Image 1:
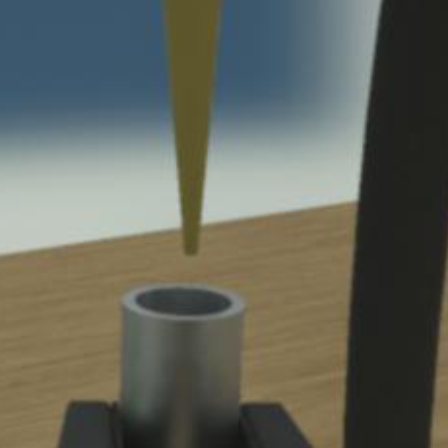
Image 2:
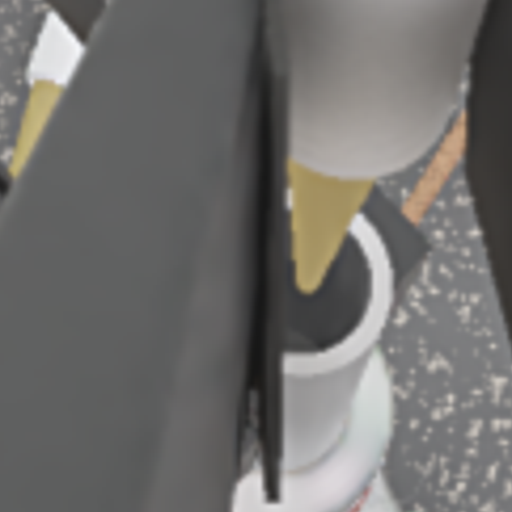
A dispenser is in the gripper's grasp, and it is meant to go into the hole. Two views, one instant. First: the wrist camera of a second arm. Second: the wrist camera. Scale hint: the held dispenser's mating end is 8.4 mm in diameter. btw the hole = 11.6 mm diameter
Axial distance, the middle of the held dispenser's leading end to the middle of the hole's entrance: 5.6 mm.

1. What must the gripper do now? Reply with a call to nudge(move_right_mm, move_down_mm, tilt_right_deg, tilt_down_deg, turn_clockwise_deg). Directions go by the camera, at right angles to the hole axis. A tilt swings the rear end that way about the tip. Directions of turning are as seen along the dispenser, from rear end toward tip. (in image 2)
nudge(-0.3, -1.4, 0, 3, 0)
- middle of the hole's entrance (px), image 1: [183, 301]
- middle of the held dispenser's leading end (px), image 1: [191, 253]
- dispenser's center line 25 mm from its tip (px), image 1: [192, 38]
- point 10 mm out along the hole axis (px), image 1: [186, 219]
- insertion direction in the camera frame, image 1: [0.00, 0.96, 0.28]
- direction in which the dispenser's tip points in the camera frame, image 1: [0.04, 0.95, 0.32]
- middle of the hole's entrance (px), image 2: [298, 280]
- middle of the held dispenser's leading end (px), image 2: [307, 281]
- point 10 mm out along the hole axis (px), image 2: [307, 247]
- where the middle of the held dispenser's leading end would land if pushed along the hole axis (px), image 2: [303, 298]
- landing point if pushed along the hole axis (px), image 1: [189, 298]

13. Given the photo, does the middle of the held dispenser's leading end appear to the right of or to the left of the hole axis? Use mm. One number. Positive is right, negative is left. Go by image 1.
0.7

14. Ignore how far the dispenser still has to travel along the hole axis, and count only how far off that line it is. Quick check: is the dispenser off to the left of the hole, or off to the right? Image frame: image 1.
It's off to the right.
